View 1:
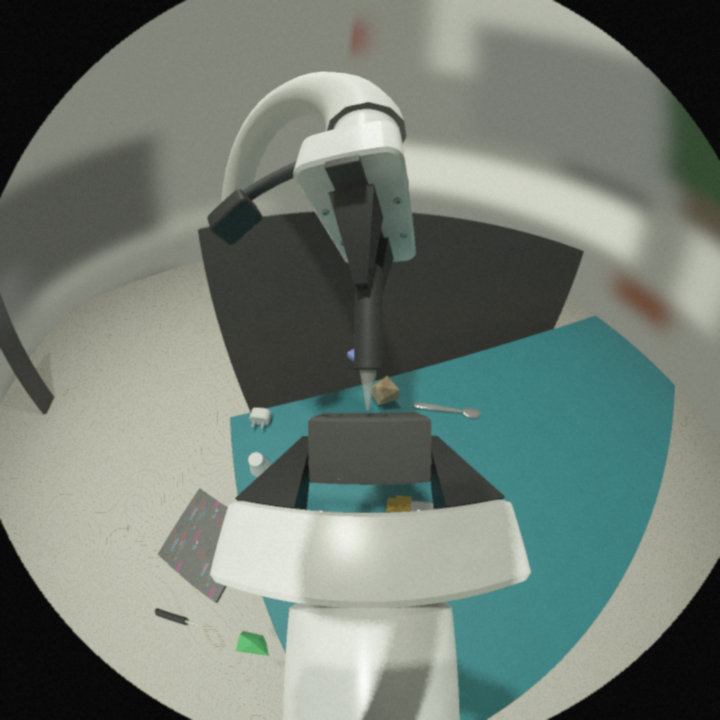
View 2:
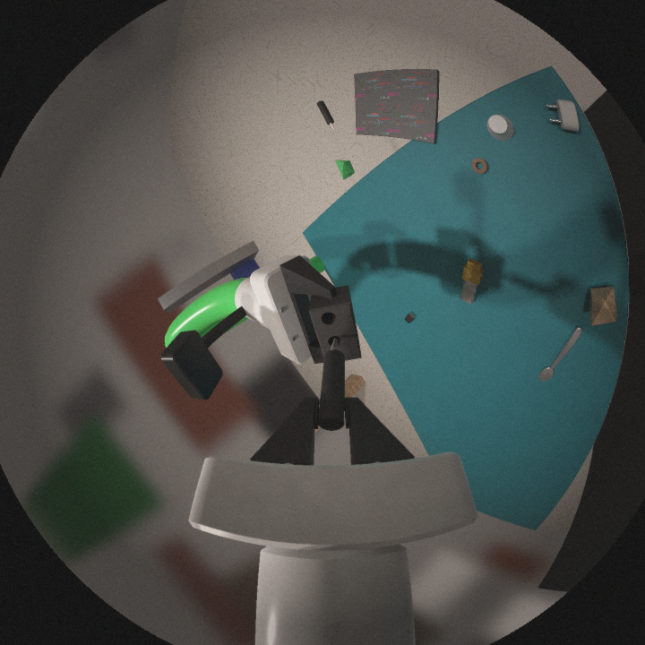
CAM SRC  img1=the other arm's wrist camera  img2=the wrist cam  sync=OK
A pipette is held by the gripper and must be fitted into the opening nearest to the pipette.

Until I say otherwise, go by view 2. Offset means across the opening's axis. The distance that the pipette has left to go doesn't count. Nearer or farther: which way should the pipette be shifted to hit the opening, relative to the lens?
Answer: Farther
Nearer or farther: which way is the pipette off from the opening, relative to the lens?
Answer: Nearer
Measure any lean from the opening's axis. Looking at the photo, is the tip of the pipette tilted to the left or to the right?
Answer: To the right.
